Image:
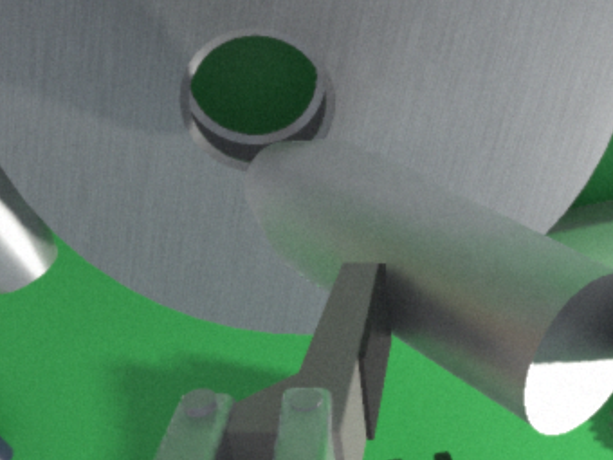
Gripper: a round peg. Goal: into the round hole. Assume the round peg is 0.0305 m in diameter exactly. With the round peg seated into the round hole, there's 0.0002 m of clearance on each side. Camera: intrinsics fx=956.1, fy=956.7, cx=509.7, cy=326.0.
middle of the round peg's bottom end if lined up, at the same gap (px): [265, 130]
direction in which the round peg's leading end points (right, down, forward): [-0.71, -0.41, 0.56]
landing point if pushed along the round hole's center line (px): [272, 151]
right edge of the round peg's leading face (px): [311, 165]
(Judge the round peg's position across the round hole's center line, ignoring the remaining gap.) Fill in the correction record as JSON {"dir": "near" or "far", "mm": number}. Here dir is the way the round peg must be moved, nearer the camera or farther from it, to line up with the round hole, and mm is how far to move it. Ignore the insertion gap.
{"dir": "near", "mm": 12}
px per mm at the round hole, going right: 4.4
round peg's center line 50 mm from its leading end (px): [426, 264]
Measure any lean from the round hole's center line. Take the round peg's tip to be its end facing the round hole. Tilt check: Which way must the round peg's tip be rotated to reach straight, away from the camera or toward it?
The tip must be rotated 3° away from the camera.
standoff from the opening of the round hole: 16 mm
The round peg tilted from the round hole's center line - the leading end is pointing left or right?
left
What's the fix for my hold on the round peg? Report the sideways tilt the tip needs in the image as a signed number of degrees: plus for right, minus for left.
29°
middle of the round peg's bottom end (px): [279, 180]
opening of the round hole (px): [259, 103]
